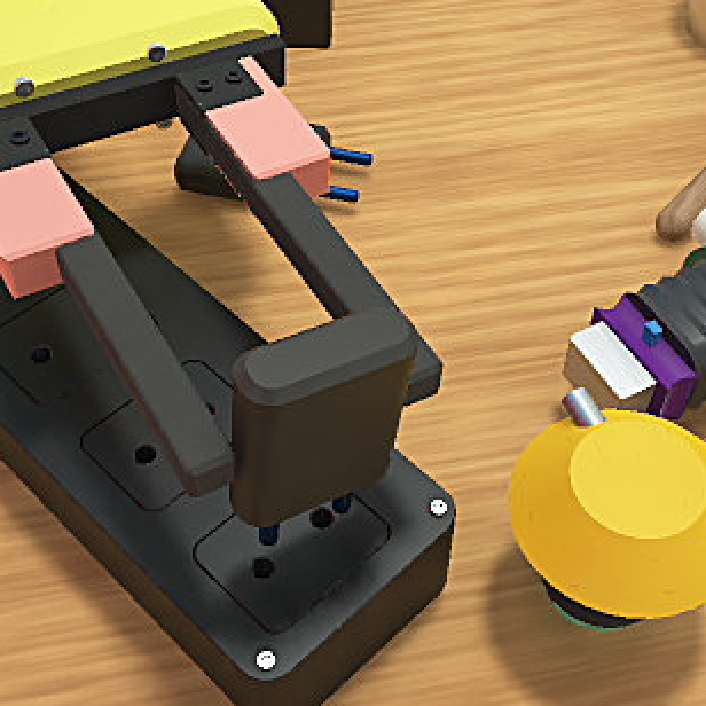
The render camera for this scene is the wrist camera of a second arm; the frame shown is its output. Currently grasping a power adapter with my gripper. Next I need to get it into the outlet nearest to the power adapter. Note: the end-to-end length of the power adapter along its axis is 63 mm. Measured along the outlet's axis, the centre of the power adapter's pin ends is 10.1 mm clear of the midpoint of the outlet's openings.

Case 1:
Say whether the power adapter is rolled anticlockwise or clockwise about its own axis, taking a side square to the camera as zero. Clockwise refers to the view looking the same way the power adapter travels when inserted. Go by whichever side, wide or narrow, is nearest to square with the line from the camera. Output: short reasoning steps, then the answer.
Across its bottom, its midline runs from (260,542) to (348,504)
Square to the camera, that would run from (255,516) to (354,529)
So it's rolled about 35° anticlockwise
Answer: anticlockwise
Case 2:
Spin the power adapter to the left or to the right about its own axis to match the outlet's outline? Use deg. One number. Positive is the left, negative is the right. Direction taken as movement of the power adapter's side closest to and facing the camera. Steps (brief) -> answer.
Across its bottom, its midline runs from (260,542) to (348,504)
Matched to the outlet, that would run from (267,551) to (341,495)
So it's rolled about 14° to the left
Answer: -14
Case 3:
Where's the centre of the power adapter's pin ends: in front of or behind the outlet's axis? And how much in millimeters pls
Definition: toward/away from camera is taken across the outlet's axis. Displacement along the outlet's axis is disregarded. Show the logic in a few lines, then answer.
Bottom at (305,522), outlet at (292,542)
Gap along the axis ≈ 10.1 mm
Pushed straight in, it lands at (307,543)
Its miss has a component of 3.3 px toward the viewer
Scale that way ≈ 3.68 px/mm
Offset = 3.3 / 3.68 = 0.9 mm
Answer: 0.9 mm in front
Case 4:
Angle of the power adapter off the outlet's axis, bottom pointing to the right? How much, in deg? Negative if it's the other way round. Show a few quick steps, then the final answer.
Bottom at (305,522)
50 mm back along its center line: (323,390)
If it were straight, that would be at (292,394)
The difference has a component of 31.2 px to the right
At about 5.19 px/mm, that's 31.2 / 5.19 = 6.0 mm
Its back end leans asin(6.0 / 50) = 7° that way, so its bottom points to the left
Answer: -7
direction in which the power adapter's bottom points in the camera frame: [-0.14, 0.58, 0.80]
